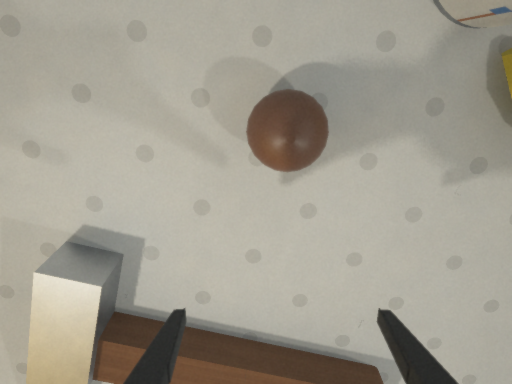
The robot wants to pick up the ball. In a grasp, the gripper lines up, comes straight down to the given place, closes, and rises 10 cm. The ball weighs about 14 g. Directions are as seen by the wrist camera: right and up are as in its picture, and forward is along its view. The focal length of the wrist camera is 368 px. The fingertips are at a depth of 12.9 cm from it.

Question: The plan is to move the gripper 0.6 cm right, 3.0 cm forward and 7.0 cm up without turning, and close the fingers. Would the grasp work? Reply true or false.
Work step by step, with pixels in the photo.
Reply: Open fingertips: (213, 129) and (368, 130)
Their height above the table: 2.0 cm
Way in: clear.
The fingers overlap it by 1.6 cm from their tips.
Width at the pads: 3.5 cm
Once gripped, the pads press on it about 10° from head-on.
Weight: about 14 g
Center of mass: (287, 131), 0.1 cm horizontally from the middle of where it's gripped
The pads can hold that.
Answer: true

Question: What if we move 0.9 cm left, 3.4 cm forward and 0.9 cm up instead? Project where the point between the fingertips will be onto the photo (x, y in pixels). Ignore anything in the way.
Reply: (255, 268)

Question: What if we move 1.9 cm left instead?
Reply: (226, 314)

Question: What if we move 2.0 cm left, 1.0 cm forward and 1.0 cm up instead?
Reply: (226, 280)

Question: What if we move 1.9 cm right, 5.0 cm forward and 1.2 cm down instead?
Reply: (313, 304)

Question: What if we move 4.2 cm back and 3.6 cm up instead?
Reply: (294, 221)

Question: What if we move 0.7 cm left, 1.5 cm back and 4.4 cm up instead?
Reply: (263, 187)

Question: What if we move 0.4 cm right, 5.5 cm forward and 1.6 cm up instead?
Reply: (281, 246)
